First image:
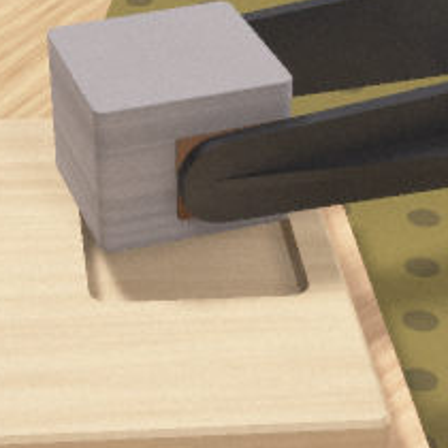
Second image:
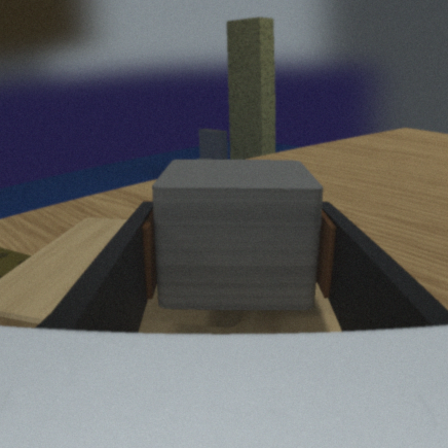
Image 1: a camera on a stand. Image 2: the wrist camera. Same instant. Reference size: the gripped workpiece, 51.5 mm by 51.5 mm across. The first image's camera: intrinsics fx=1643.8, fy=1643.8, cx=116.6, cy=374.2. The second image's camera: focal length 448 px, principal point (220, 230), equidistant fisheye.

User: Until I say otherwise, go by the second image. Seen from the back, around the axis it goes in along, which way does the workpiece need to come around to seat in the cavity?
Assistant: Clockwise
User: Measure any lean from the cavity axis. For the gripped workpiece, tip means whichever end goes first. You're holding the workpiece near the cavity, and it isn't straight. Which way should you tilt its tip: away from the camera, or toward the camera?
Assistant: away
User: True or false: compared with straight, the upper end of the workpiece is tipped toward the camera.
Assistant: False
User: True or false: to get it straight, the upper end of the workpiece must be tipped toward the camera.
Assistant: True
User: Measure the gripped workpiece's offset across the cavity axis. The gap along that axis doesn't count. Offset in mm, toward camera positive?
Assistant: 3 mm
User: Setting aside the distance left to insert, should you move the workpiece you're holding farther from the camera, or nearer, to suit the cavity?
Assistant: Farther
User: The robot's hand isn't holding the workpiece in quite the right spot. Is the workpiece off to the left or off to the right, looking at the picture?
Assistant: It's off to the right.
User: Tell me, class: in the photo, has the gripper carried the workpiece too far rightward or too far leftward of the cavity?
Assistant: It has carried it too far rightward.
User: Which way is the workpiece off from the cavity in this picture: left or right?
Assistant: right
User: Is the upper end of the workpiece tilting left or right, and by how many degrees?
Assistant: Right, 2 degrees
